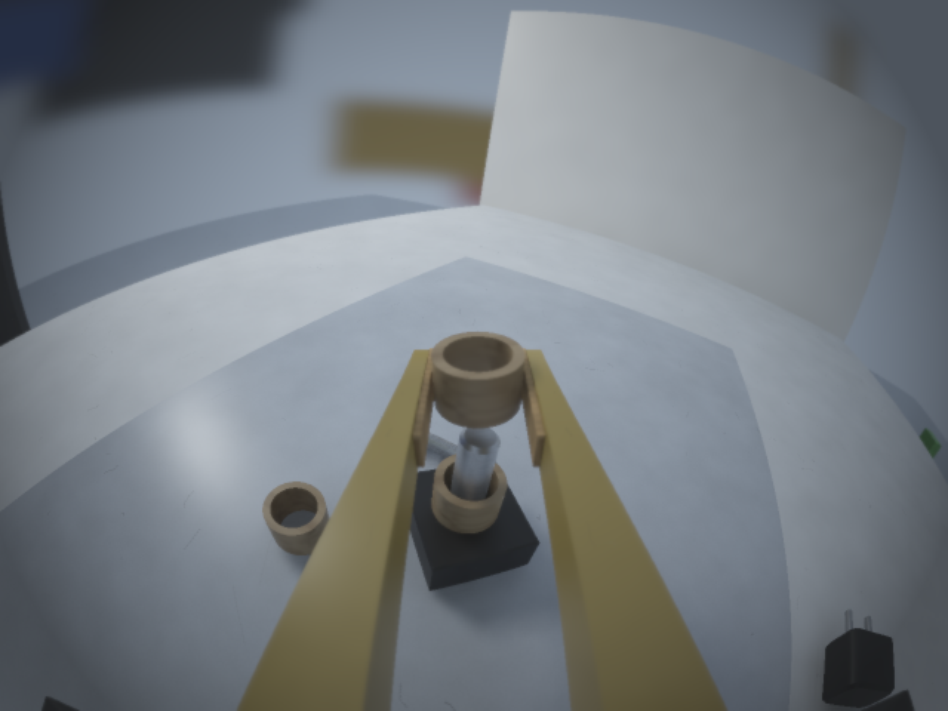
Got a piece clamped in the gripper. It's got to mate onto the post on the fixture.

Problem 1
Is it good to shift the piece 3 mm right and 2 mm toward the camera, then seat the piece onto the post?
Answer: No. Swing the piece's tail end 8 degrees right, pivoting on its leading end. Then make that move, and push it straight on.
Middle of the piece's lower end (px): (477, 400)
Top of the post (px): (480, 436)
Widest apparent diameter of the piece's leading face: 86 px
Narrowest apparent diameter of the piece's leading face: 53 px
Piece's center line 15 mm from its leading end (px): (478, 355)
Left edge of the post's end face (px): (464, 433)
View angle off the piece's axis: 52 degrees
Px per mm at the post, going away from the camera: 2.3
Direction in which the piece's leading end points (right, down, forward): [0.00, 0.86, 0.51]
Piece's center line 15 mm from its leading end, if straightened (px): (486, 356)
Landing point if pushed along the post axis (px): (472, 429)
